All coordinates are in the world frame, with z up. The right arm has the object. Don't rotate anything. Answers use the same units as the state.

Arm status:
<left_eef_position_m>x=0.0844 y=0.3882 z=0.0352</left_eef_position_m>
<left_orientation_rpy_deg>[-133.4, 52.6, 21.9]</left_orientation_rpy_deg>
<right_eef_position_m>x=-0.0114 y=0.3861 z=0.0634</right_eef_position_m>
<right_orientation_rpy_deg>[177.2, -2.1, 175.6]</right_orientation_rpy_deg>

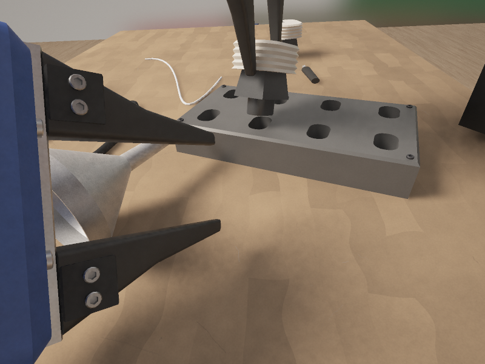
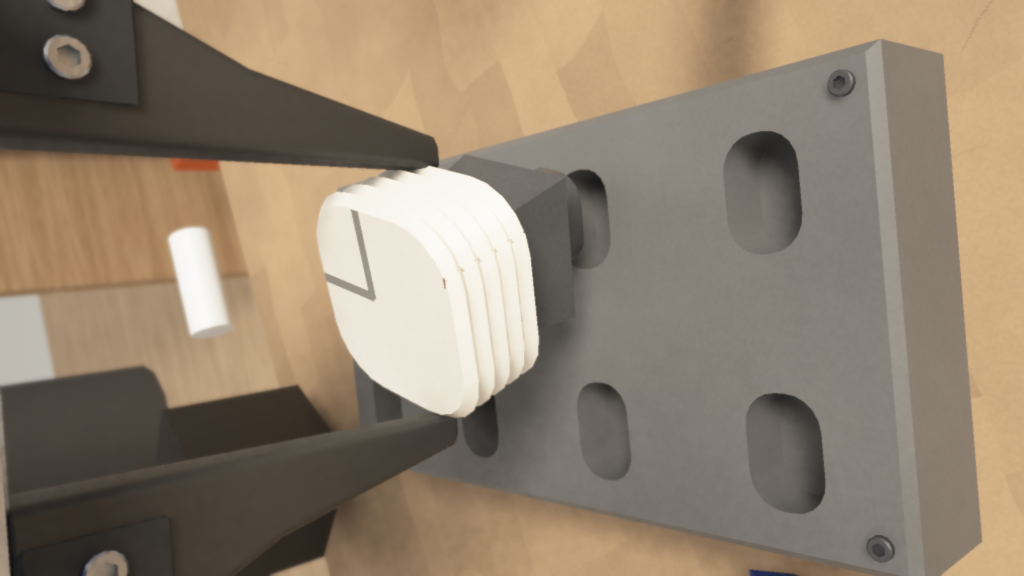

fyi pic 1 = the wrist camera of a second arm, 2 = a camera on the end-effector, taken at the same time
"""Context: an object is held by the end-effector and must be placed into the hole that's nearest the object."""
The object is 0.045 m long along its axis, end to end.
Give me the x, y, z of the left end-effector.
x=0.0844 y=0.3882 z=0.0352
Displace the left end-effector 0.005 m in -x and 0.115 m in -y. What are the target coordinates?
x=0.0794 y=0.2732 z=0.0352
